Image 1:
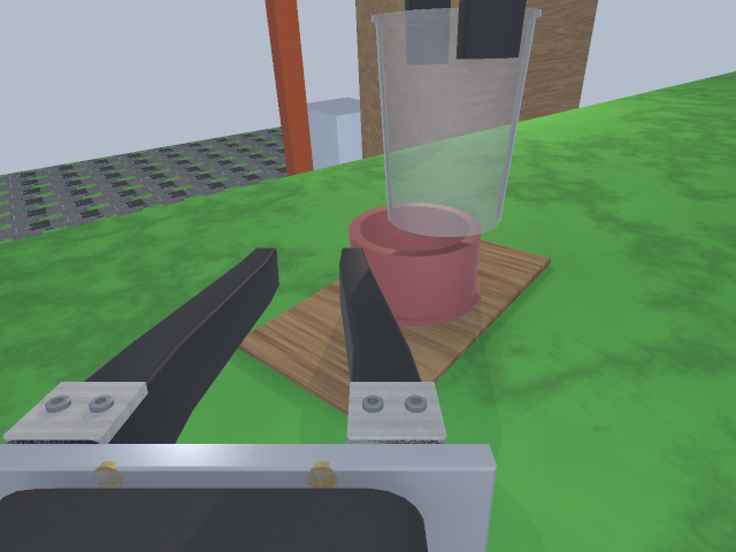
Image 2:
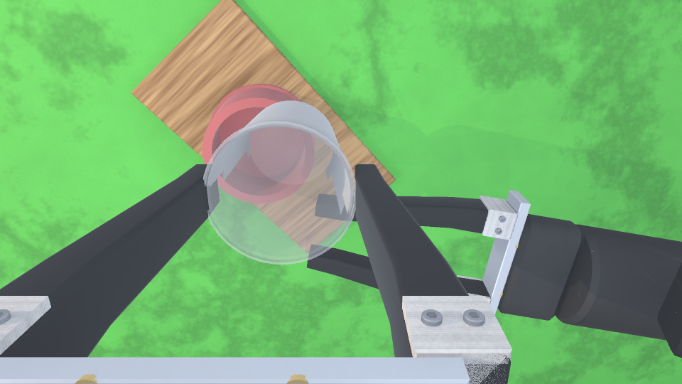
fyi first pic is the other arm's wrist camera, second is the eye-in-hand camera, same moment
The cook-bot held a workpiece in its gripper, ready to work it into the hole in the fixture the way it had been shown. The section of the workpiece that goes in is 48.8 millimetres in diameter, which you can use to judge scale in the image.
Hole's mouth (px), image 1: x=414, y=226
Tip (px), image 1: x=443, y=216
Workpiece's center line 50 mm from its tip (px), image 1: x=449, y=95
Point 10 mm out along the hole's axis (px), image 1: x=414, y=207
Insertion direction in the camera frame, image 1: [0.04, 0.87, 0.50]
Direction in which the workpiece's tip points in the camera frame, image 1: [0.02, 0.90, 0.44]
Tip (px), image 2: x=291, y=144
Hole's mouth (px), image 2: x=259, y=153
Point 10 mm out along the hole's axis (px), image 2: x=258, y=158
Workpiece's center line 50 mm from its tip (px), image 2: x=285, y=174
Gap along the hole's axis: 12 mm
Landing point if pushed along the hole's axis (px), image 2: x=291, y=138
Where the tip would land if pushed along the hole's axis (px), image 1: x=442, y=241
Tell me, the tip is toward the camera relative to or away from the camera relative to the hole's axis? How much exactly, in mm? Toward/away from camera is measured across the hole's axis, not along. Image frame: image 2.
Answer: Toward, 11 mm
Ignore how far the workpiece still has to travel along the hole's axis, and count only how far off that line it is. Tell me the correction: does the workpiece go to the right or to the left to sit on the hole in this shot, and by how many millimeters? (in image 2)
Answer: To the left, 18 millimeters
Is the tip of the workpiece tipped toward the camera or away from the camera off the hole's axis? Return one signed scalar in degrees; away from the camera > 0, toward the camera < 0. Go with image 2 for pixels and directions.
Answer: 1
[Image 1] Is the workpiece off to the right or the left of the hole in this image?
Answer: The right
